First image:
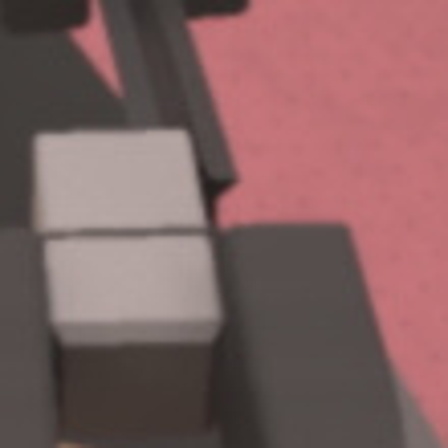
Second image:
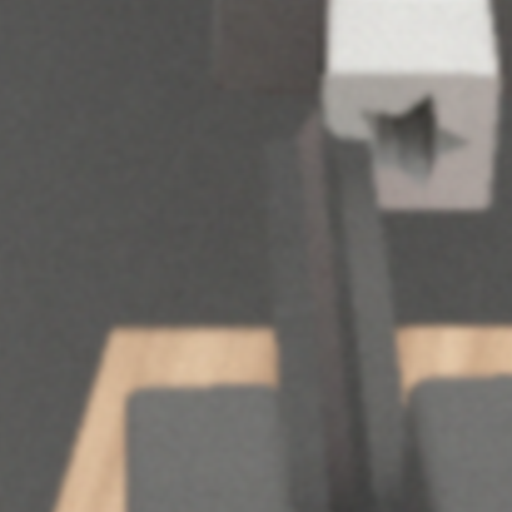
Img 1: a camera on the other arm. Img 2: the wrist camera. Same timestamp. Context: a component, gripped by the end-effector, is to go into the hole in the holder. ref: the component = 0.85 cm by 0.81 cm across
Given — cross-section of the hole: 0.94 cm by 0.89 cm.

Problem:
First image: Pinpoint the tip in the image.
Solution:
(191, 195)

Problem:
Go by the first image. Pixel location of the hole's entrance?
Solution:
(109, 189)

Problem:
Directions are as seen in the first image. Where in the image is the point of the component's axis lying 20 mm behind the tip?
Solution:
(153, 65)

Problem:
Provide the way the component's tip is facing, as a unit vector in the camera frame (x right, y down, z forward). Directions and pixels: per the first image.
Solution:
[0.05, 0.63, -0.78]

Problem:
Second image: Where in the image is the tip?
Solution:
(316, 156)

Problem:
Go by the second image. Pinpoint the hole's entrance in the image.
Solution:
(409, 142)

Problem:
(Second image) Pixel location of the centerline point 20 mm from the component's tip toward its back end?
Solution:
(330, 305)

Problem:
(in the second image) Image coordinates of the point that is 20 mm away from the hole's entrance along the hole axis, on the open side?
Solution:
(416, 290)

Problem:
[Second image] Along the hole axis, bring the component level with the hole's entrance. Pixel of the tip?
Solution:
(317, 153)

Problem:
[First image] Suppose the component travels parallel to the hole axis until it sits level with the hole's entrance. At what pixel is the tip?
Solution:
(192, 198)

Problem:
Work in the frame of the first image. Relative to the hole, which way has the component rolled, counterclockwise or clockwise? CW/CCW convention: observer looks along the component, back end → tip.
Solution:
counterclockwise

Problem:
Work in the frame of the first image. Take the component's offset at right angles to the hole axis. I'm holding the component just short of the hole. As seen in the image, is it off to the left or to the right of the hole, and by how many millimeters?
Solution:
To the right, 7.0 mm

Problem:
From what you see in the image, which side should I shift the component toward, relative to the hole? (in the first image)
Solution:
The left

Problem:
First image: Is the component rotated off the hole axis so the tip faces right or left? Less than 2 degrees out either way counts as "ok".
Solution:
right

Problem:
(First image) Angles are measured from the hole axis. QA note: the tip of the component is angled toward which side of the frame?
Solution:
Right

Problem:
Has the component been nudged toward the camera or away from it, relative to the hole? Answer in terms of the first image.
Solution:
Away from it

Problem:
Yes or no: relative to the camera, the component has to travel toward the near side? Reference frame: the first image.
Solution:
Yes
